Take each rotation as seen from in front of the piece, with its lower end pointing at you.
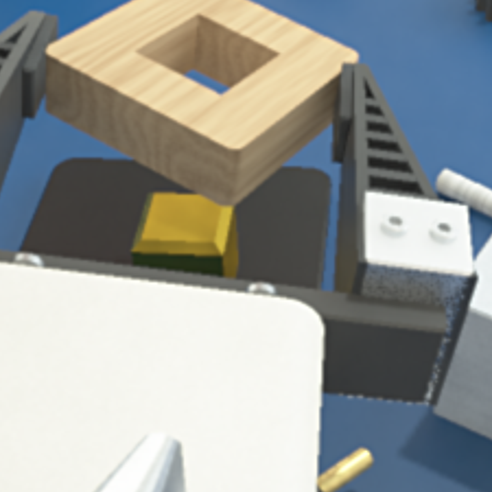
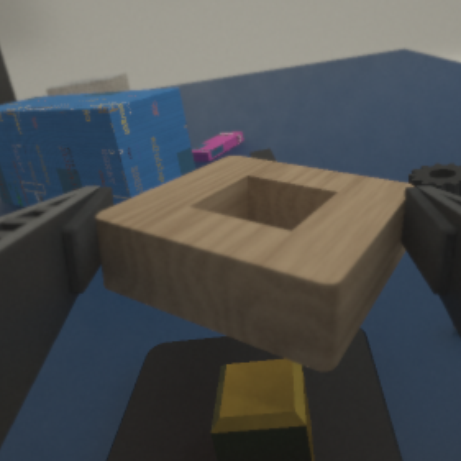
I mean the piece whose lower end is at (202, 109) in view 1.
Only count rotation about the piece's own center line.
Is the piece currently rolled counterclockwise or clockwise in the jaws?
Counterclockwise
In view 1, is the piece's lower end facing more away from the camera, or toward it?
Away
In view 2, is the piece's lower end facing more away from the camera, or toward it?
Away
